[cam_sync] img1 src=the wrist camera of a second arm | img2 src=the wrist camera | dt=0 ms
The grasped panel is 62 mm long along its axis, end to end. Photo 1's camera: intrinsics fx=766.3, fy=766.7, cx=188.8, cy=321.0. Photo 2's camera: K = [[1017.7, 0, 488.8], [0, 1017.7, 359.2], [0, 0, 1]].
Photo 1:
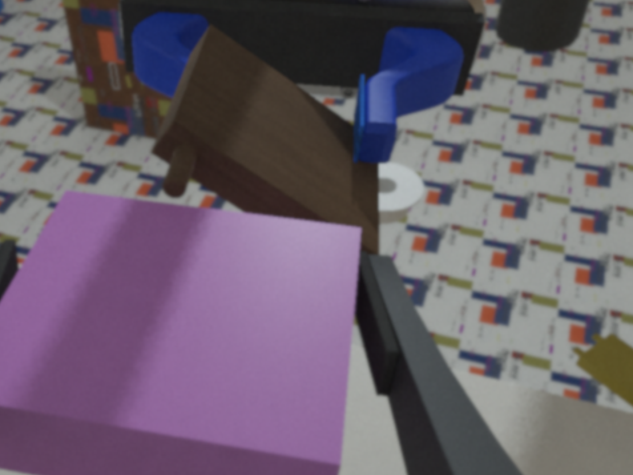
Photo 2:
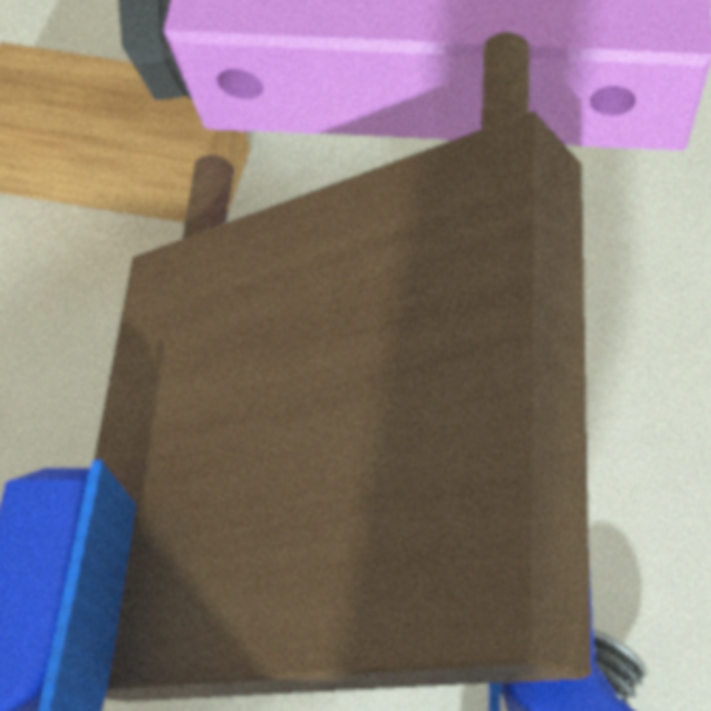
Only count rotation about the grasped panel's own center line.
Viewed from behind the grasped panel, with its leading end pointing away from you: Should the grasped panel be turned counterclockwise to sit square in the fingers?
no
